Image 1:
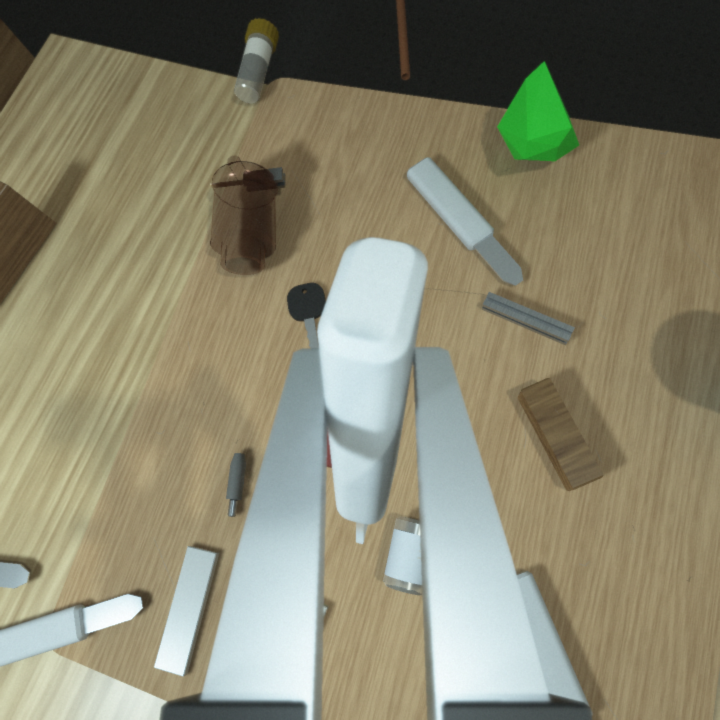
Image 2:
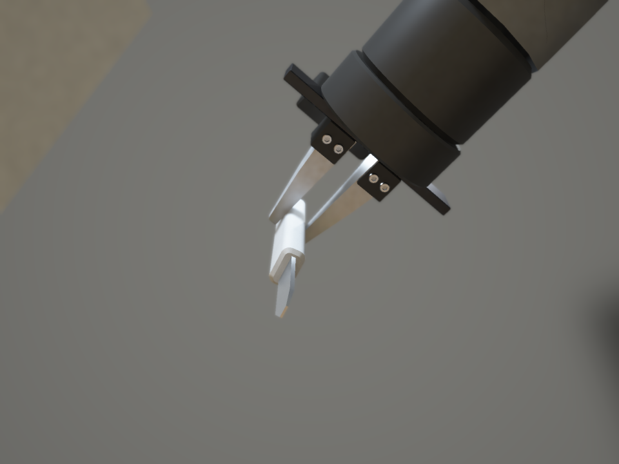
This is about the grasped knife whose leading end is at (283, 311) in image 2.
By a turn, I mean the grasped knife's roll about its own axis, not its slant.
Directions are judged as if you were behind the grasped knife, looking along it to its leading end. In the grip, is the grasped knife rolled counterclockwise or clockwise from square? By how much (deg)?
Clockwise, 14°
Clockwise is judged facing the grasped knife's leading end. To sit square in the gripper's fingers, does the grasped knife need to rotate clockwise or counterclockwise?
Clockwise
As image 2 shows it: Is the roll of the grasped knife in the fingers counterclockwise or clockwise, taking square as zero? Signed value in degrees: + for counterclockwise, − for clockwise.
14
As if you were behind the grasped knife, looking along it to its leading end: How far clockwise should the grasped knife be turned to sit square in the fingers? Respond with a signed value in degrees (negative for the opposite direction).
-14
